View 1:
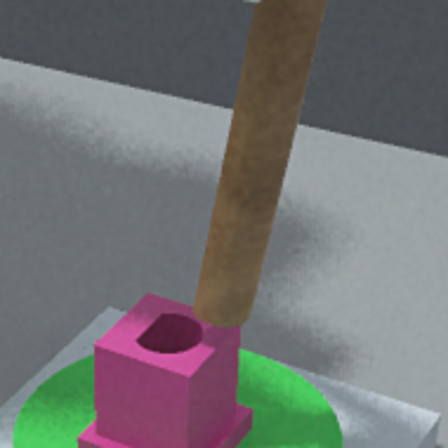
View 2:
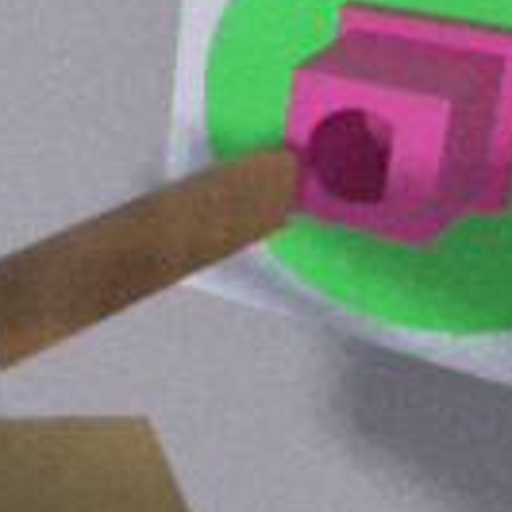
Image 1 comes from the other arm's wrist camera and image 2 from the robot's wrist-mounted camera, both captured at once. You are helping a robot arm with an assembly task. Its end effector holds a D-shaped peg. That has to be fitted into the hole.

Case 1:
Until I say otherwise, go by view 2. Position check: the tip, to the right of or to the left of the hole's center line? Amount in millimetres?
6 mm left

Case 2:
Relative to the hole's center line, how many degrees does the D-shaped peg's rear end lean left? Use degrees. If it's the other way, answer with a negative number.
+9

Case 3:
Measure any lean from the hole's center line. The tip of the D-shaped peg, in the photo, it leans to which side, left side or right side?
right

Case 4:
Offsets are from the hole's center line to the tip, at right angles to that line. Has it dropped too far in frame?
Yes

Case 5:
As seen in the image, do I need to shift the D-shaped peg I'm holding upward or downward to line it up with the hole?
upward
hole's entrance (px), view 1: [168, 333]
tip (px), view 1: [220, 307]
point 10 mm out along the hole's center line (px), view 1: [169, 273]
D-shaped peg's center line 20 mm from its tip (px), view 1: [246, 188]
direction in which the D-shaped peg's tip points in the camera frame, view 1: [-0.09, 0.68, 0.73]
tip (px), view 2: [271, 185]
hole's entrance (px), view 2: [357, 156]
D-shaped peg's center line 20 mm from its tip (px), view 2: [150, 242]
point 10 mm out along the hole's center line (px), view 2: [316, 188]
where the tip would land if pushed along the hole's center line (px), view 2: [290, 171]
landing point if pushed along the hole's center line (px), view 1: [219, 334]

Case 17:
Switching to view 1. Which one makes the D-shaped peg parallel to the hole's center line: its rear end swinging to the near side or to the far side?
far side

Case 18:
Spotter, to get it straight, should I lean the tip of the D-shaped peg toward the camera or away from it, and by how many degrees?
Toward the camera, 4°
